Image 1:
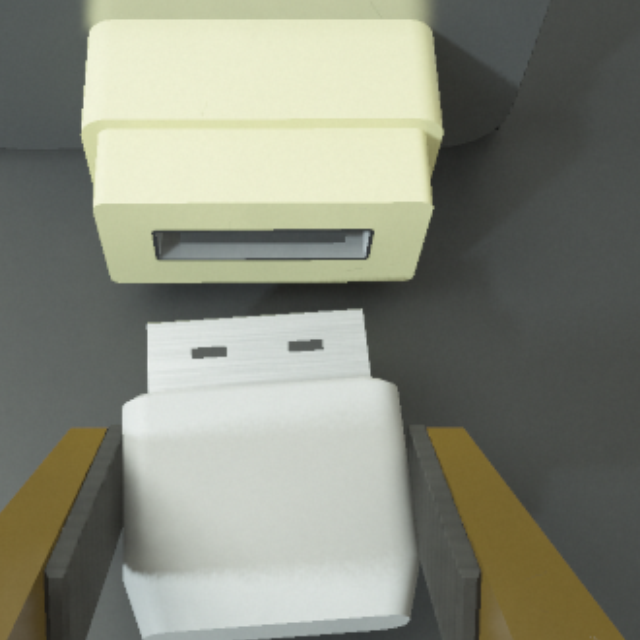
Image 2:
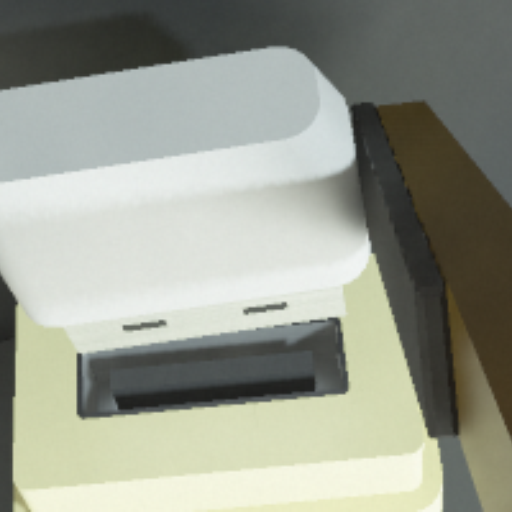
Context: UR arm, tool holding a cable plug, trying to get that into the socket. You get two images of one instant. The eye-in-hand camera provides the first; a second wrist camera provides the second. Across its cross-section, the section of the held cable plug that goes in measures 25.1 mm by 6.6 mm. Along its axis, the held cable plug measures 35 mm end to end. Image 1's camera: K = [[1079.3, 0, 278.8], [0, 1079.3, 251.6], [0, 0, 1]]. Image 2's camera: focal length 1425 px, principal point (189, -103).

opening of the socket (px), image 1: (263, 245)
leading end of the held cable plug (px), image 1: (255, 327)
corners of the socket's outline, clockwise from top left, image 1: (155, 232), (370, 231), (364, 257), (160, 258)
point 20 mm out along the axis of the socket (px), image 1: (264, 401)
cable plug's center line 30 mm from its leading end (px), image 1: (273, 584)
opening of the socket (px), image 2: (210, 366)
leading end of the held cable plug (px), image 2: (208, 301)
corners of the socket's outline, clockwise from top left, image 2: (82, 345), (335, 320), (344, 388), (82, 414)
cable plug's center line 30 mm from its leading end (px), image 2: (149, 144)
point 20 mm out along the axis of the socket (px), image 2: (187, 274)
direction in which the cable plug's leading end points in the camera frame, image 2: [0.17, 0.62, 0.76]
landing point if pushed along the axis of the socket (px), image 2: (219, 346)
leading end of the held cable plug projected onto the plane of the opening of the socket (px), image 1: (254, 253)
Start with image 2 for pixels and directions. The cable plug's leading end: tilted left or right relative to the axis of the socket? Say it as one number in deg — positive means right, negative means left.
3
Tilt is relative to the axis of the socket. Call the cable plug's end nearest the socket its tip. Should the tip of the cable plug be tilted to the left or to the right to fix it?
The tip should be tilted to the left.
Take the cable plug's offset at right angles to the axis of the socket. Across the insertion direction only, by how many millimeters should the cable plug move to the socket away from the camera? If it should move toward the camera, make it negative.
-2 mm
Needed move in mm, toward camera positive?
2 mm
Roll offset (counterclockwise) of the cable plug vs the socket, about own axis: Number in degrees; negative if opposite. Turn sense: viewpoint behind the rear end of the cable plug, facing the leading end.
1
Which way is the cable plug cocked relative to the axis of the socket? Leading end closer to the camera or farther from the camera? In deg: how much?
farther, 1°
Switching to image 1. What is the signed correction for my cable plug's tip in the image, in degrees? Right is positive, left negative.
3°
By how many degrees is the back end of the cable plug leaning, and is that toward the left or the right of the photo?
3°, toward the right.
